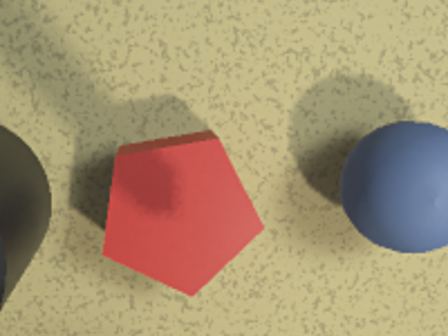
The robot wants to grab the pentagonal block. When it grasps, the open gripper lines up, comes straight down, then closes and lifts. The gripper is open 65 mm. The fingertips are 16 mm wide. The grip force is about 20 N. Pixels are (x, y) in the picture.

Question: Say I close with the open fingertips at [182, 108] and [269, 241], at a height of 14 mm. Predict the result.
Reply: It's held firmly, and lifts cleanly.
